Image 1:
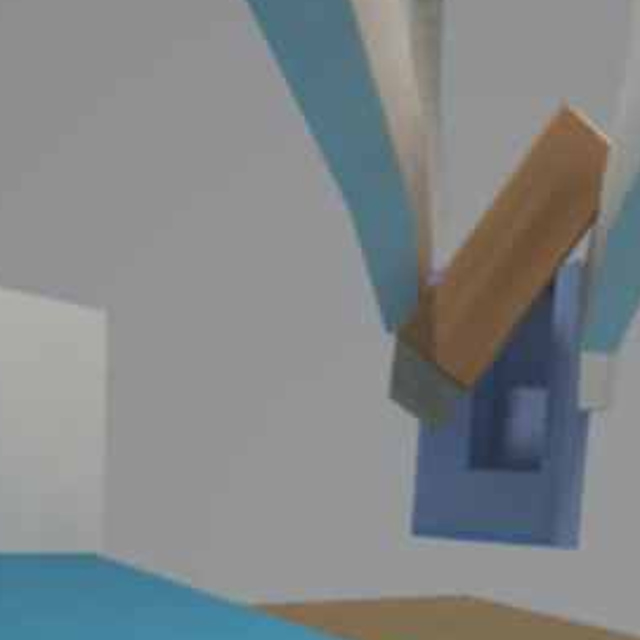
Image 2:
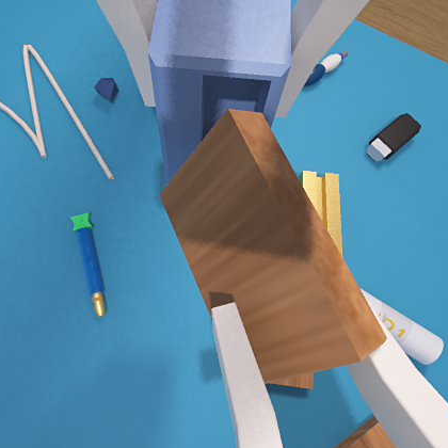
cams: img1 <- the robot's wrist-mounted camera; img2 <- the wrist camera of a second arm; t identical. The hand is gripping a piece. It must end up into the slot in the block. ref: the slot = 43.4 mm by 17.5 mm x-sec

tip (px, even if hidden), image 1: x=464, y=342
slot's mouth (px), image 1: x=510, y=373
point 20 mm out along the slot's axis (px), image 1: x=480, y=348
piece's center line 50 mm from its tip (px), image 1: x=502, y=275
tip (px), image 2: x=204, y=155
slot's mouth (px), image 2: x=228, y=132
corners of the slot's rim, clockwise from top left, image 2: x=202, y=74, x=271, y=80, x=246, y=172, x=199, y=167
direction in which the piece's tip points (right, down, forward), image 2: [-0.39, -0.88, 0.28]
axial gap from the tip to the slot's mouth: 11.8 mm
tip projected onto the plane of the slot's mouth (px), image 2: x=207, y=122
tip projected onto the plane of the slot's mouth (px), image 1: x=483, y=357
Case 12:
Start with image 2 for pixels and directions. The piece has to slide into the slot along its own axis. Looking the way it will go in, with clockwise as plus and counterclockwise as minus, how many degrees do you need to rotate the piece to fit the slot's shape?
-32°
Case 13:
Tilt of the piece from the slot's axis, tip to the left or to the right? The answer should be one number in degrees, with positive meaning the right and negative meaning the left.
-28
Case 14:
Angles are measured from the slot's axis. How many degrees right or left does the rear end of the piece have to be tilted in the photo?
28° left.
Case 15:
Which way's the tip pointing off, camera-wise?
Toward the camera.
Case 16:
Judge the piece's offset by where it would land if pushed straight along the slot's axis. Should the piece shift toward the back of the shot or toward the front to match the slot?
Toward the back
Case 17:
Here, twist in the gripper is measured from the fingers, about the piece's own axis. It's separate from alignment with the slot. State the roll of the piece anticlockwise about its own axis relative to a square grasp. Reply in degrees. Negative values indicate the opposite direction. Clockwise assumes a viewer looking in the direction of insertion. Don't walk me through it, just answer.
-32
